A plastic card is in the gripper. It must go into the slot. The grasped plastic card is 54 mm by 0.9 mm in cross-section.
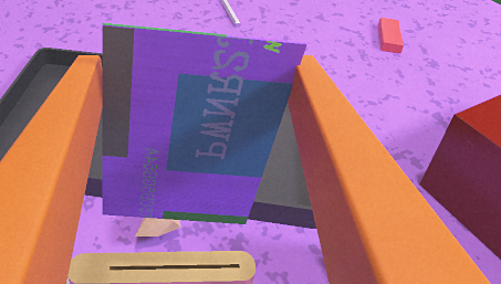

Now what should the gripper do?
Swing the plastic card's upper end 5° left, pivoting on its bottom. Then guide it straight in.
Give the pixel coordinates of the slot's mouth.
(174, 267)
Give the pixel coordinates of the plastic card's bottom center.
(174, 218)
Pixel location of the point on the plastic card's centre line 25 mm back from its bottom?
(181, 177)
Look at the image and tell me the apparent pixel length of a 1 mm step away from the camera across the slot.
2.3
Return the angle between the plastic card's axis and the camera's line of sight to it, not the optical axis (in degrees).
32
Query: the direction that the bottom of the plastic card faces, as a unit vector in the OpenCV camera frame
[-0.12, 0.79, 0.60]
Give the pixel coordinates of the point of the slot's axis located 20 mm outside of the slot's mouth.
(175, 240)
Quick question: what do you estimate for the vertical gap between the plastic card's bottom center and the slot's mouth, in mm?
34.2
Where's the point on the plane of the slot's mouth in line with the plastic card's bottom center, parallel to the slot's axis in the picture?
(174, 267)
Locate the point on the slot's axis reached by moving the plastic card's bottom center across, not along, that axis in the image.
(175, 218)
